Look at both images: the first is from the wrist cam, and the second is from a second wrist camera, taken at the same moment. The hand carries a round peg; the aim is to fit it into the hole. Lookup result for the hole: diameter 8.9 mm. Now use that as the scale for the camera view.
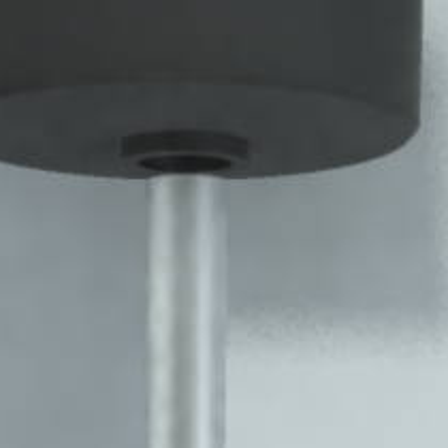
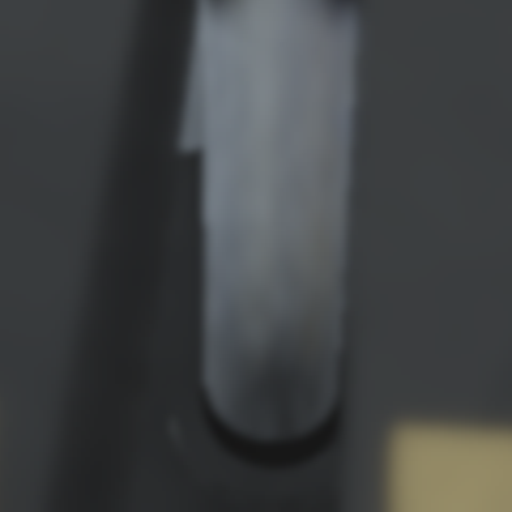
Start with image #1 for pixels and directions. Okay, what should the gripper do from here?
It's lined up and straight, so push it straight in.
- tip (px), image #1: (186, 182)
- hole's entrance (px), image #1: (184, 164)
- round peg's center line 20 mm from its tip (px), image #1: (185, 399)
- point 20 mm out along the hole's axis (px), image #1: (183, 382)
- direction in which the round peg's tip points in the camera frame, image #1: [0.01, -0.99, -0.12]
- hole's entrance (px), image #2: (275, 398)
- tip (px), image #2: (273, 378)
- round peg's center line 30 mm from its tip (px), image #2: (279, 62)
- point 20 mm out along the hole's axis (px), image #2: (279, 200)
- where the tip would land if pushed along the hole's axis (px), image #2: (272, 393)
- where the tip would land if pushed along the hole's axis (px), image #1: (186, 164)
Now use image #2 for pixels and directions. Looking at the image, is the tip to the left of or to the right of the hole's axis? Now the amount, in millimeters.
left, 0.1 mm
